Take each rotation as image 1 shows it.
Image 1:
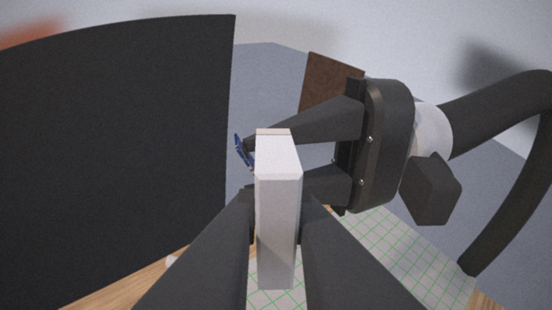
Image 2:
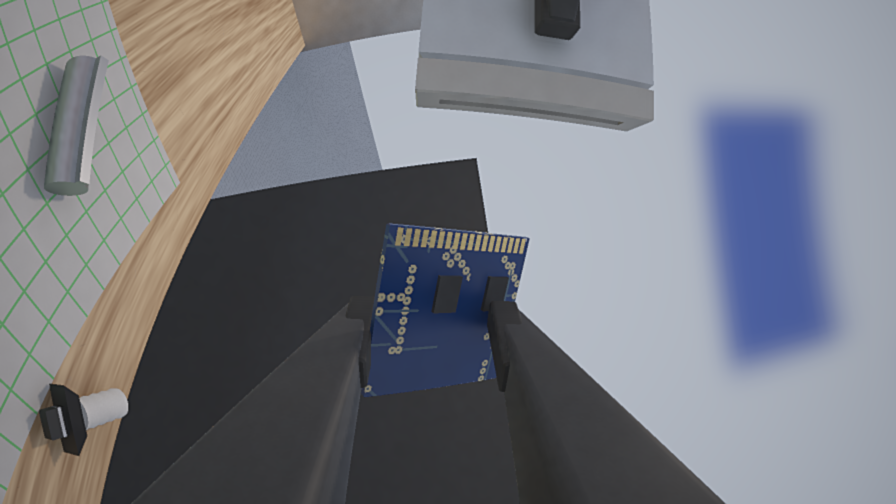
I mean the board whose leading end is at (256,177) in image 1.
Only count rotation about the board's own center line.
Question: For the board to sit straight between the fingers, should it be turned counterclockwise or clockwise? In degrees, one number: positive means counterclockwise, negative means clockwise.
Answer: -31.1
